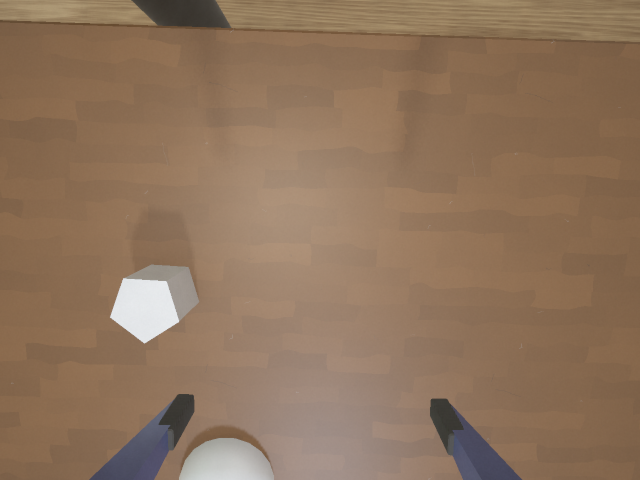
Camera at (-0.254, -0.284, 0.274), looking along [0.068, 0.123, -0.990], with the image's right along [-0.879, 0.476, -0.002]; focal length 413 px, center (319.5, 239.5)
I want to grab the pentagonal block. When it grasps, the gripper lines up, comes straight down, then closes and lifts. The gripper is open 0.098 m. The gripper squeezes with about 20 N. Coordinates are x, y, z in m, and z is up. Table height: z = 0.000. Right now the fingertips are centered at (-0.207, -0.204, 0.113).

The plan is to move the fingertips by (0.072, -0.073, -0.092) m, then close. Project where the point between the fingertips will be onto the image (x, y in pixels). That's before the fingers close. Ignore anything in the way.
(158, 282)

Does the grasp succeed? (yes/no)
yes
